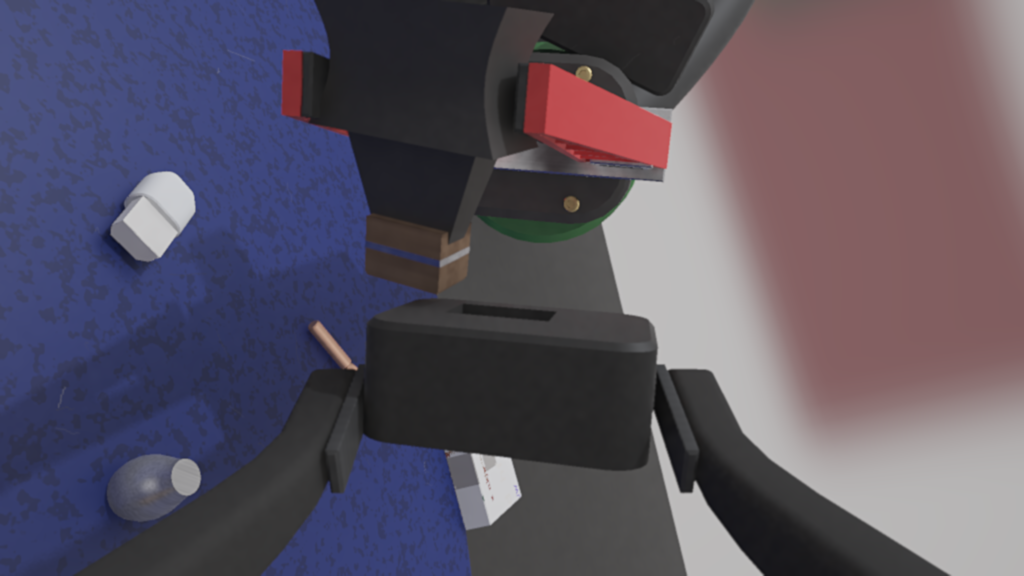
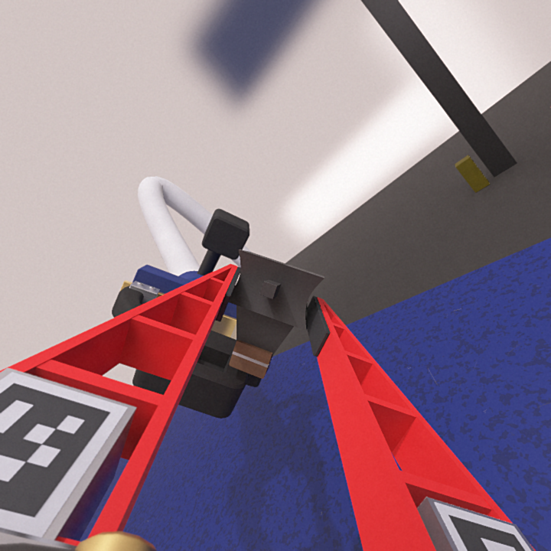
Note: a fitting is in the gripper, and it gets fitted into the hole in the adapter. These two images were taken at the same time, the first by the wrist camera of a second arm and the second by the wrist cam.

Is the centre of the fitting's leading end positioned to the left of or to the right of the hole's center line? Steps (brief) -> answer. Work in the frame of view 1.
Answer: Tip at x=416, y=276, hole at x=503, y=311
Gap along the axis ≈ 4.5 mm
Pushed straight in, it lands at x=415, y=301
Its miss has a component of 88.2 px left
Scale that way ≈ 5.57 px/mm
Offset = 88.2 / 5.57 = 15.8 mm
Answer: left

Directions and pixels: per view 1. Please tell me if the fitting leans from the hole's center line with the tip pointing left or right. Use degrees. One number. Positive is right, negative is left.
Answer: -1

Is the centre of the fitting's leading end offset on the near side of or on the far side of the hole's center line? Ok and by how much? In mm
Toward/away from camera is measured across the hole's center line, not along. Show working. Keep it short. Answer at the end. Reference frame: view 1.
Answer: View 1: tip at x=416, y=276, hole at x=503, y=311
View 2: tip at x=248, y=368, hole at x=209, y=356
Let g be the gap along the axis, d the offset away from view 1's camera, and s the offset to the right in view 1
s ≈ -15.8 mm
In view 1 it looks 5.5 mm out along the axis: 0.99 g + 0.15 d + 0.01 s = 5.5
In view 2 it looks 1.6 mm out along the axis: 0.78 g - 0.6 d - 0.17 s = 1.6
Solving: g = 4.5 mm, d = 7.7 mm
Answer: 7.7 mm to the far side

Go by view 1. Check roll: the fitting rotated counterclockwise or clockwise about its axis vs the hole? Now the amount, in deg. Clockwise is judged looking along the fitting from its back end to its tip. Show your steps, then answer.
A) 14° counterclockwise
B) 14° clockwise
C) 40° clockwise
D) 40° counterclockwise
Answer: Across its tip, its midline runs from x=383, y=267 to x=450, y=286
Matched to the hole, that would run from x=378, y=270 to x=454, y=283
So it's rolled about 14° clockwise
Answer: B

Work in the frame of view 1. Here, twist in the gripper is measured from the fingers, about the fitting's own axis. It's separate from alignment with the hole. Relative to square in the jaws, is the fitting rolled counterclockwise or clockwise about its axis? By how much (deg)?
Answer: 15° clockwise

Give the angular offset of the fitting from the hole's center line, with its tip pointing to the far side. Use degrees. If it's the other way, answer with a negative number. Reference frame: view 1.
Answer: 15

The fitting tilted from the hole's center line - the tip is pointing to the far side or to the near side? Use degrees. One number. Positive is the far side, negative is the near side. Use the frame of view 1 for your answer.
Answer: 15
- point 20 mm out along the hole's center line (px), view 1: x=509, y=197
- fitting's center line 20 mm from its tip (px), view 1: x=422, y=169
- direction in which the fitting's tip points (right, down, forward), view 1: [-0.10, 0.92, 0.37]
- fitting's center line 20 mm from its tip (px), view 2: x=263, y=324
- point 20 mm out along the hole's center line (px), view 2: x=225, y=320
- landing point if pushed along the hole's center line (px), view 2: x=244, y=375

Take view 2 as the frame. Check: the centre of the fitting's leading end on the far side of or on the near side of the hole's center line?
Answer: near side

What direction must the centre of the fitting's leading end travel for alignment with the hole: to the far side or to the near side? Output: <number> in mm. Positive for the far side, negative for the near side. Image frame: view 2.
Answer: 1.7
